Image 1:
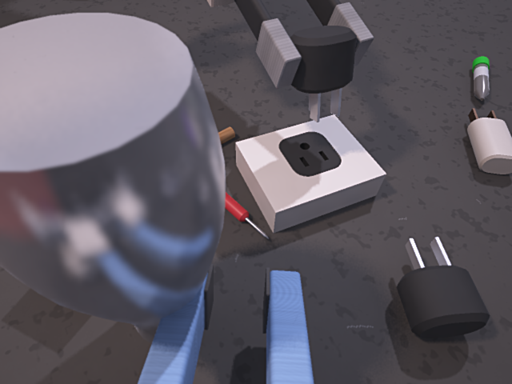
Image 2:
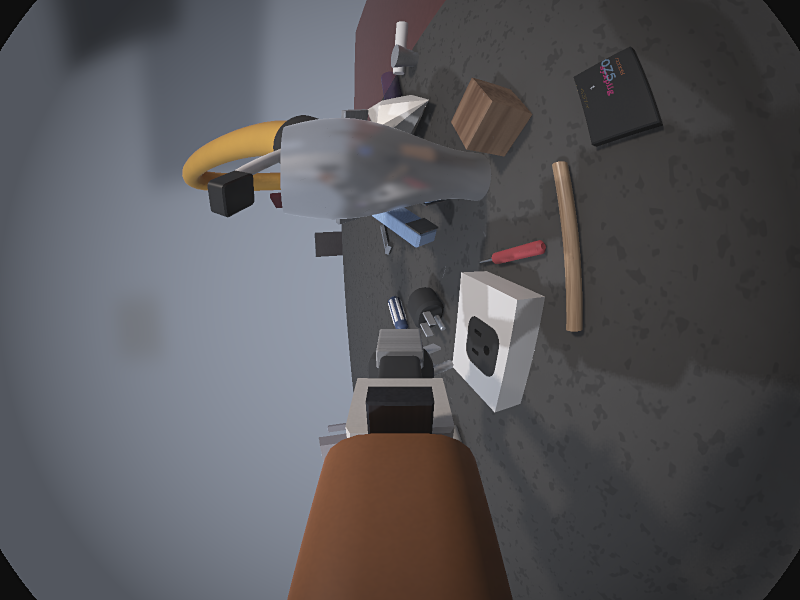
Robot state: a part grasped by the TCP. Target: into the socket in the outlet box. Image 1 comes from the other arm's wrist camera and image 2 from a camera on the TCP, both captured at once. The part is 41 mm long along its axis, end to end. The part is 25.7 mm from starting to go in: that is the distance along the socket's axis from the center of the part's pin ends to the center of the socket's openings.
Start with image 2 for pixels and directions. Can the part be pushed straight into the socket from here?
No. Swing the part's rear end 10 deg up in the image and 13 deg farther from the camera, pivoting on its leading end. Roll it 4 deg clockwise, as seen from its rear end. Shift the part 4 mm up in the image. Then guide it straight in.
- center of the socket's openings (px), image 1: (309, 152)
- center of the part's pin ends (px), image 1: (319, 114)
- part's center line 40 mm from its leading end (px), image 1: (322, 33)
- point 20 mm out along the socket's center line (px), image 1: (315, 126)
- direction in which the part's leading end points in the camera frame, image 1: [0.07, 0.81, 0.59]
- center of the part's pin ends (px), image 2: (443, 359)
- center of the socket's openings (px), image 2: (481, 346)
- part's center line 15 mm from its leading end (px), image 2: (422, 368)
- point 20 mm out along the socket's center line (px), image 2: (451, 351)
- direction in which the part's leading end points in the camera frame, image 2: [0.82, -0.19, 0.53]
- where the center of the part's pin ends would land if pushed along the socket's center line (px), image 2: (482, 352)
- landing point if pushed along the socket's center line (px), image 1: (312, 148)
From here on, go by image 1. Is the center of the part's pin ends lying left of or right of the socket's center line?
right
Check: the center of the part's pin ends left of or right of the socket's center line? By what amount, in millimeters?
right, 1 mm
